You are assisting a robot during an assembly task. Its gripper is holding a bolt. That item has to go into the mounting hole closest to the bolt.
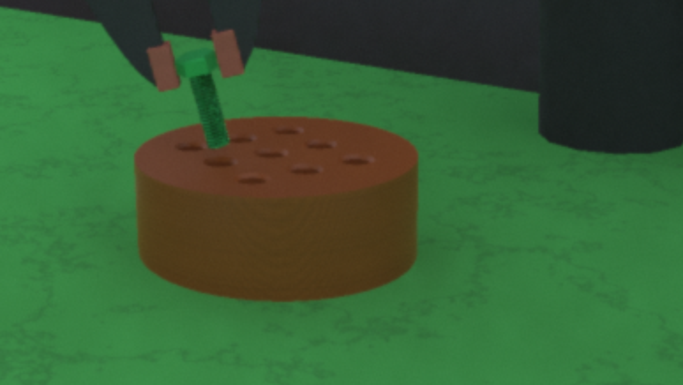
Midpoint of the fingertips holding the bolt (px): (201, 80)
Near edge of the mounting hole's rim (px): (220, 165)
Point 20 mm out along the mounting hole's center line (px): (218, 115)

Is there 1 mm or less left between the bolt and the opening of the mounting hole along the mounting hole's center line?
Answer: No
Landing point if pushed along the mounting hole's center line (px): (219, 157)

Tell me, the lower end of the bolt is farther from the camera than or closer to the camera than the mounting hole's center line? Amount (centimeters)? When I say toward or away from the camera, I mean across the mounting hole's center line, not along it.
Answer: Unclear from this view: probably between 0.30 cm farther and 1.40 cm farther. I'd look again from closer, or from another side.

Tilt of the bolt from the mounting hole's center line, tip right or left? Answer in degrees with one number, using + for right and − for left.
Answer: 12

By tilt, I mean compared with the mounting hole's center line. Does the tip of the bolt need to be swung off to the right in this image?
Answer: No.

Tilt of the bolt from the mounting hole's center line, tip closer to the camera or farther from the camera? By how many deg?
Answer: Farther, 4 deg
